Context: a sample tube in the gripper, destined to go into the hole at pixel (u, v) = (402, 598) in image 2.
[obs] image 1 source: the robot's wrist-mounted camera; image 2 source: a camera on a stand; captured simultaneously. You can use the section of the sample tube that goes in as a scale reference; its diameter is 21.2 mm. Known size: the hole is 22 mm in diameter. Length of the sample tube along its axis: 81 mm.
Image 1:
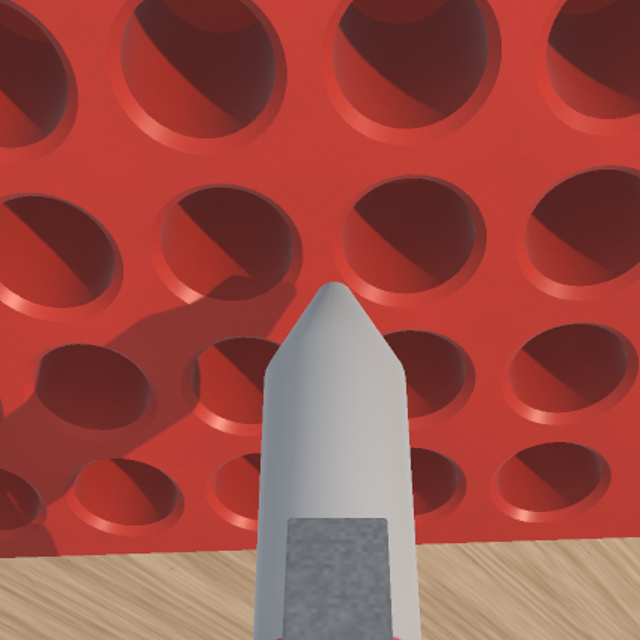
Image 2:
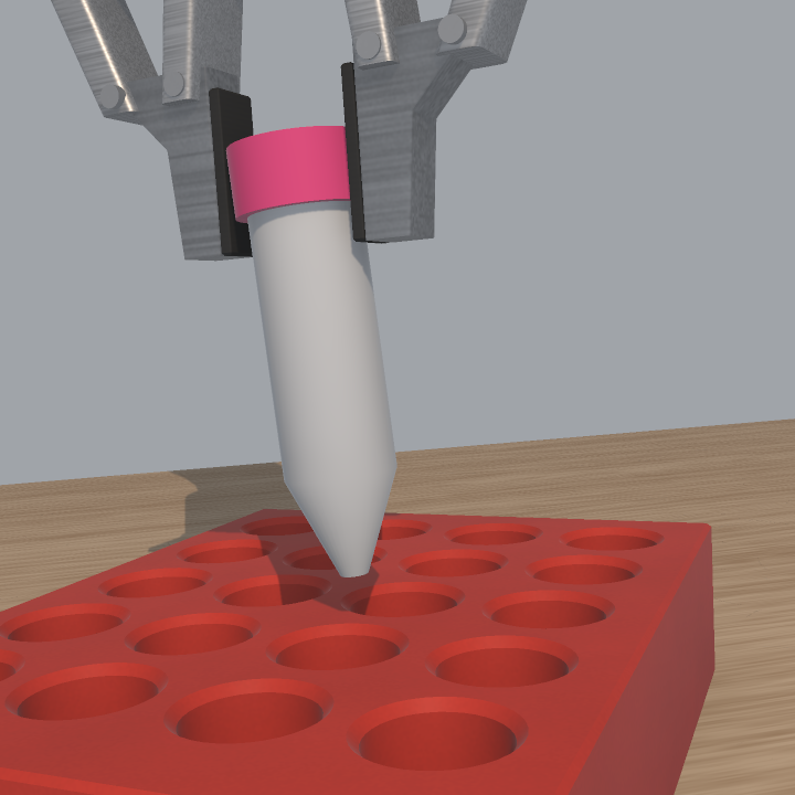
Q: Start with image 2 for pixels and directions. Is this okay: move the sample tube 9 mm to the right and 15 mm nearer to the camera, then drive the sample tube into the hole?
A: Not yet. That move goes the wrong way. Swing the sample tube's back end 5° to the right and 2° nearer to the camera, pivoting on its tip. Shift the sample tube 9 mm to the right and 15 mm further from the camera. Then guide it straight in.
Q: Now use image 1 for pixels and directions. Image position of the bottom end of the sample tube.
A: [334, 294]
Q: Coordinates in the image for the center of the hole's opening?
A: [226, 253]
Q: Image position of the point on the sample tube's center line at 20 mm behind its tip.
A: [335, 388]
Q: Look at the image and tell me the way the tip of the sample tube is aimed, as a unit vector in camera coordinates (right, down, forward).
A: [-0.01, -0.84, 0.54]
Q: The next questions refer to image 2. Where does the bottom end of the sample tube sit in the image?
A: [354, 573]
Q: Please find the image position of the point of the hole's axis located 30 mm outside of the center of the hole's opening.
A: [395, 452]
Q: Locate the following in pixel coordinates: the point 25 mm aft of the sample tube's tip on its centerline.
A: [336, 442]
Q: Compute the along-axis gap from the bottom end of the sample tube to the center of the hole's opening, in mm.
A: 10
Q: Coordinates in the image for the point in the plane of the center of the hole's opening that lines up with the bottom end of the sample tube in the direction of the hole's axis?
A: [357, 623]
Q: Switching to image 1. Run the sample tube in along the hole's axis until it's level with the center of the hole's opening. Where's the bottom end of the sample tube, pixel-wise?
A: [334, 258]
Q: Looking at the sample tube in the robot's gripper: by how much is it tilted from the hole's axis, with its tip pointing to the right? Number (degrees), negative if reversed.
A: -1
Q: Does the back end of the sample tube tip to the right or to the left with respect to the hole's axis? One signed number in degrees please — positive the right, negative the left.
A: 1
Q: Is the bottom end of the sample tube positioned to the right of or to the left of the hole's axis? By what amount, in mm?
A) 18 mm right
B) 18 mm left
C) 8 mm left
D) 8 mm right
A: A
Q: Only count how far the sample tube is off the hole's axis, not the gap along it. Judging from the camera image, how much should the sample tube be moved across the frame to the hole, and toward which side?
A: 18 mm toward the left
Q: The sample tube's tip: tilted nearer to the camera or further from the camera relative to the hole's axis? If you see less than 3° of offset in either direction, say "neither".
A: Nearer
